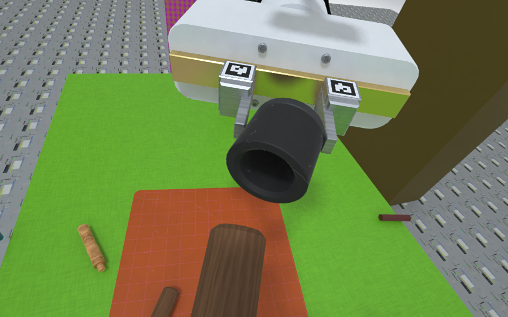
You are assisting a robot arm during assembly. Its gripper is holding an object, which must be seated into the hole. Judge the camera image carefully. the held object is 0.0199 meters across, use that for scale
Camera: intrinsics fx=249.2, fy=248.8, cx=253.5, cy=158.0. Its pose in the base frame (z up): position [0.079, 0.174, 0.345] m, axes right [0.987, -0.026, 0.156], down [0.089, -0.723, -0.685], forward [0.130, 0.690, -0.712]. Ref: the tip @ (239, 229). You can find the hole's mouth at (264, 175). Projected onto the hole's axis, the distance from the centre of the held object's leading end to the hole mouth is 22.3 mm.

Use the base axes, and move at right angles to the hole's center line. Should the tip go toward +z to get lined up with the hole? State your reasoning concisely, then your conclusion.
Move to the right ≈ -0.8 mm, along [0.91, -0.40, -0.12]
Move further from the camera ≈ -6.1 mm, along [-0.09, 0.09, -0.99]
z: -0.8 × -0.12 + -6.1 × -0.99 = 6.1 mm
Final answer: yes
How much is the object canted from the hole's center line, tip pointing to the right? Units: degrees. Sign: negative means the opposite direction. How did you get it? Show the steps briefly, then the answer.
Tip at (239, 229)
20 mm back along its center line: (228, 292)
If it were straight, that would be at (211, 284)
The difference has a component of 19.1 px to the right
At about 3.23 px/mm, that's 19.1 / 3.23 = 5.9 mm
Its back end leans asin(5.9 / 20) = 17° that way, so its tip points to the left
Final answer: -17
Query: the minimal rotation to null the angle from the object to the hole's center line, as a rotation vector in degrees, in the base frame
[-13, 7, -16]
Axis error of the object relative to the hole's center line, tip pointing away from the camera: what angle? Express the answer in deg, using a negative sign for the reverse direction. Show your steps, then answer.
If it were straight, the object would be seen about 65° from end-on
It's seen about 79° from end-on
Its back end leans 79 - 65 = 14° further from the camera, so its tip points nearer to the camera
Final answer: -14
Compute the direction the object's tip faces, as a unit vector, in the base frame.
[0.13, 0.94, 0.30]
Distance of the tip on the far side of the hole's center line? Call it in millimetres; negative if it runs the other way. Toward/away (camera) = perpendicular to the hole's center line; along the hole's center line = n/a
6.1
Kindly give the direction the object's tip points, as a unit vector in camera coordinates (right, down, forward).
[0.15, -0.88, 0.45]
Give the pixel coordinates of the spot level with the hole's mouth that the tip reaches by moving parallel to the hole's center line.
(262, 184)
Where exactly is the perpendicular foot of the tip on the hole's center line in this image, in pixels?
(240, 221)
